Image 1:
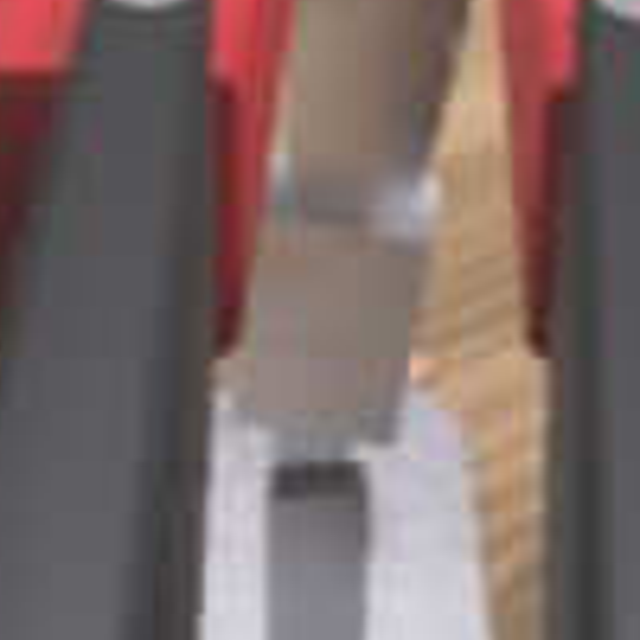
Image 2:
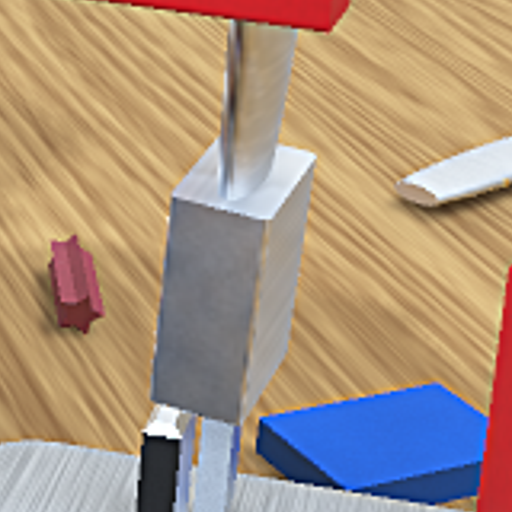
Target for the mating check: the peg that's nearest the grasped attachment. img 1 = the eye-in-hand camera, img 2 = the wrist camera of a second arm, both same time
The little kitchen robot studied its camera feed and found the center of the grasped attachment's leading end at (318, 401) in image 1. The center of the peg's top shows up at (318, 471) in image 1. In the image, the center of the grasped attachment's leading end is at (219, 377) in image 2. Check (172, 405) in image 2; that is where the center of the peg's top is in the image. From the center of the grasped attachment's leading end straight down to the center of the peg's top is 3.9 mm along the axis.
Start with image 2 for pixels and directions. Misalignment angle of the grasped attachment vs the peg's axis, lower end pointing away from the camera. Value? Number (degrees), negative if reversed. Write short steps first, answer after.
Lower end at (219, 377)
30 mm back along its center line: (255, 99)
If it were straight, that would be at (250, 84)
The difference has a component of 12.0 px nearer to the camera
At about 3.39 px/mm, that's 12.0 / 3.39 = 3.5 mm
Its top leans asin(3.5 / 30) = 7° that way, so its lower end points further from the camera
Answer: 7
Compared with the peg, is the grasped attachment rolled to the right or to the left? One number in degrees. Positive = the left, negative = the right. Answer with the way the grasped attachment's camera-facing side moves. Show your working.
Across its lower end, its midline runs from (173, 364) to (265, 390)
Matched to the peg, that would run from (171, 367) to (266, 386)
So it's rolled about 9° to the left
Answer: 9
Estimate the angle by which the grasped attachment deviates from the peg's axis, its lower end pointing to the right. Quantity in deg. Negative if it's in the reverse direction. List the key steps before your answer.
Lower end at (219, 377)
30 mm back along its center line: (255, 99)
If it were straight, that would be at (250, 84)
The difference has a component of 6.3 px to the right
At about 11.05 px/mm, that's 6.3 / 11.05 = 0.6 mm
Its top leans asin(0.6 / 30) = 1° that way, so its lower end points to the left
Answer: -1
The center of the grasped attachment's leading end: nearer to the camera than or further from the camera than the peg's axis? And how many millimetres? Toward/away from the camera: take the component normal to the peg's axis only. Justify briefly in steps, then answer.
Image 2: lower end at (219, 377), peg at (172, 405)
Image 1: lower end at (318, 401), peg at (318, 471)
Let g be the gap along the axis, d the offset away from image 2's camera, and s the offset to the right in image 2
s ≈ 4.3 mm
In image 2 it looks 3.2 mm out along the axis: 0.89 g + 0.45 d - 0.01 s = 3.2
In image 1 it looks -0.1 mm across the axis (right is positive): -0.99 d - 0.15 s = -0.1
Solving: g = 3.9 mm, d = -0.6 mm
Answer: nearer, 0.6 mm
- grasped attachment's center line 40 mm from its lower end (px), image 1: (380, 19)
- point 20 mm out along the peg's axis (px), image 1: (322, 294)
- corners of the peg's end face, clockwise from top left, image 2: (169, 387), (188, 390), (174, 424), (155, 421)
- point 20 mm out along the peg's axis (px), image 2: (190, 218)
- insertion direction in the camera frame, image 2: [-0.08, 0.92, 0.38]
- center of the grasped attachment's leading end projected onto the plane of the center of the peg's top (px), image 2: (215, 412)
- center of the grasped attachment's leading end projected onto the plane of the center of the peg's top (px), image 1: (318, 433)
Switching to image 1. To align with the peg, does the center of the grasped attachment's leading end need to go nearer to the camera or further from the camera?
nearer
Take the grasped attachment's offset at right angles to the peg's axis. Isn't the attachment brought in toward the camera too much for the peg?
No
